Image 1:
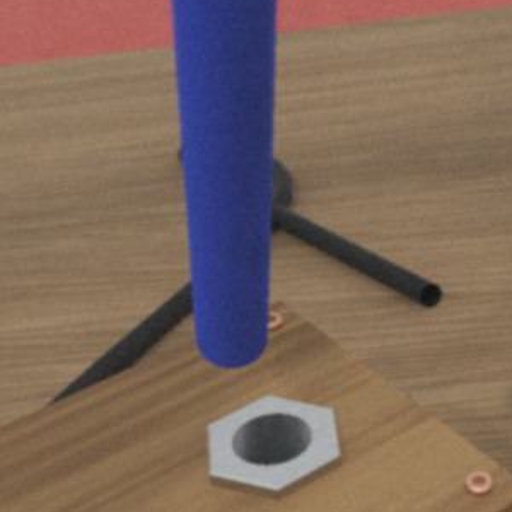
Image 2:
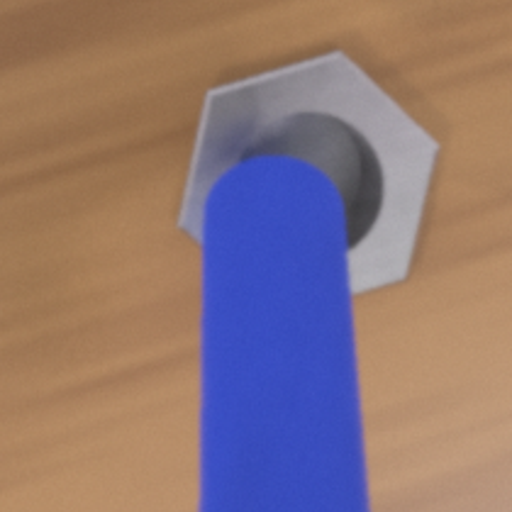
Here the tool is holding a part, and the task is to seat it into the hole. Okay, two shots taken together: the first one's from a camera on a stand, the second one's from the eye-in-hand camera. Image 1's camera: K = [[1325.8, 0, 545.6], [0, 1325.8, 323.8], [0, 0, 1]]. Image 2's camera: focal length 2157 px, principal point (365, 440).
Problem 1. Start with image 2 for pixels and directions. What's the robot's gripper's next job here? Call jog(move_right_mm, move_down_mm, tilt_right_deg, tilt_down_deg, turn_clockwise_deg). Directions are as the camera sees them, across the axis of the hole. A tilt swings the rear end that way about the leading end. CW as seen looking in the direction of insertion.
jog(3.6, -0.9, 1, -27, 0)
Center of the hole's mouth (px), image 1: (272, 438)
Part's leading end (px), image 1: (232, 337)
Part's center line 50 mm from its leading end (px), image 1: (227, 117)
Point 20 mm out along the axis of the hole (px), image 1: (256, 330)
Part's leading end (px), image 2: (273, 217)
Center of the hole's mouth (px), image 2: (309, 187)
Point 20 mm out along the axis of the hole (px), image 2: (325, 204)
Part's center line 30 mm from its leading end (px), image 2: (283, 482)
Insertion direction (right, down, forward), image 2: [-0.08, -0.17, 0.98]
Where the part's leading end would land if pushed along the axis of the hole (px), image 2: (263, 198)
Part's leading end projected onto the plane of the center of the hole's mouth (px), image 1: (249, 449)

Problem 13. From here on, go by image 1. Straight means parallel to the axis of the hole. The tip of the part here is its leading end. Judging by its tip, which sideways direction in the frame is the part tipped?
Left

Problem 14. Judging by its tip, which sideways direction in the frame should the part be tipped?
Right
